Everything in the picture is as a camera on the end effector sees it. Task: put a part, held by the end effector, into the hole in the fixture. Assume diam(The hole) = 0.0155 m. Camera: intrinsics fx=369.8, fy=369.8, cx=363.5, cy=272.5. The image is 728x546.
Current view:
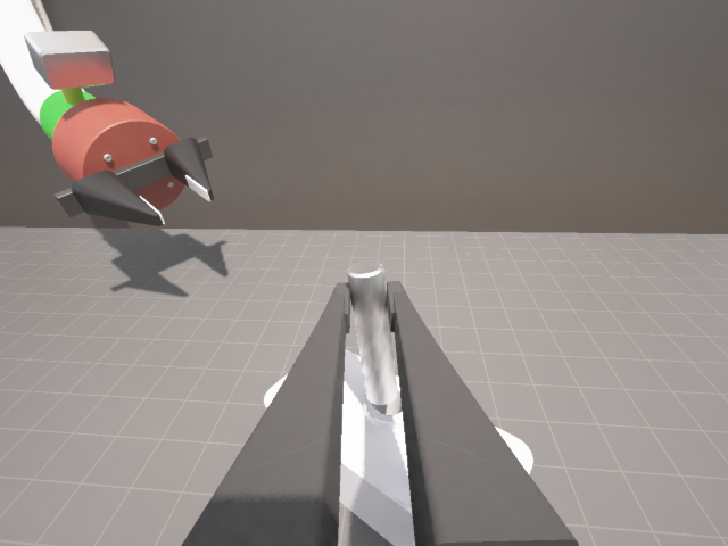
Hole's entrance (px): (389, 400)
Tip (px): (382, 394)
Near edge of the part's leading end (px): (382, 405)
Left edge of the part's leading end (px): (368, 395)
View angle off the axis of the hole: 40.1 degrees
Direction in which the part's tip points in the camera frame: [0.13, 0.91, 0.40]
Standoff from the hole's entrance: 6.5 mm
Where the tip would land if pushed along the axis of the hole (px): (382, 404)
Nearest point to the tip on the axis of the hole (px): (389, 390)

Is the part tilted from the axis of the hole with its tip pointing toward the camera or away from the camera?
Toward

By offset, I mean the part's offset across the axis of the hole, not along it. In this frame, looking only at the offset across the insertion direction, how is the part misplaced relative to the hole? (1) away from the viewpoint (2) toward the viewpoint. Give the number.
2

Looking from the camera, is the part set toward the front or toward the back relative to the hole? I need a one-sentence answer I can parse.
It is set toward the front.
